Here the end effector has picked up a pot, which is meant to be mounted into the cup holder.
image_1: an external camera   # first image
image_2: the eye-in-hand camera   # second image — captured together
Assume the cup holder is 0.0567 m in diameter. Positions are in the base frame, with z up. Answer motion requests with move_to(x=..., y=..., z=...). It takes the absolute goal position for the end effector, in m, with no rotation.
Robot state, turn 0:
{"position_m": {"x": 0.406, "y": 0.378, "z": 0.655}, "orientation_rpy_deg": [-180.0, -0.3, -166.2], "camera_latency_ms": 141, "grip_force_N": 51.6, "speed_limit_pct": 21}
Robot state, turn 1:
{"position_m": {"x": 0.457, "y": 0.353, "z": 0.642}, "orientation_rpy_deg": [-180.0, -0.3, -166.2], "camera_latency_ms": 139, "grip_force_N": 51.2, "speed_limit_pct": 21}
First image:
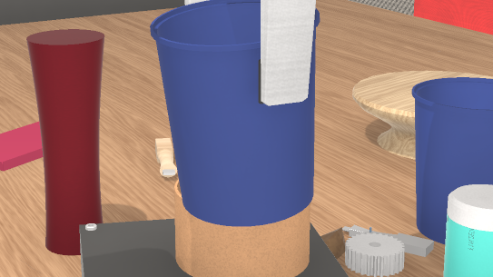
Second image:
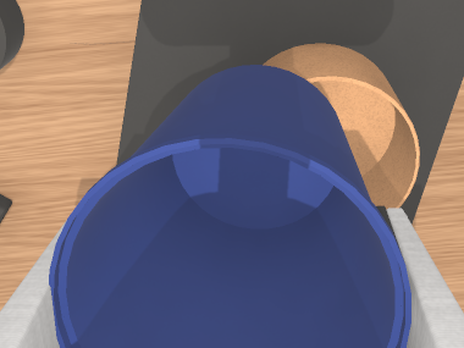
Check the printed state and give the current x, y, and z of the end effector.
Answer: {"x": 0.457, "y": 0.353, "z": 0.642}
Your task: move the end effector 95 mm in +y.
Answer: move_to(x=0.457, y=0.448, z=0.642)
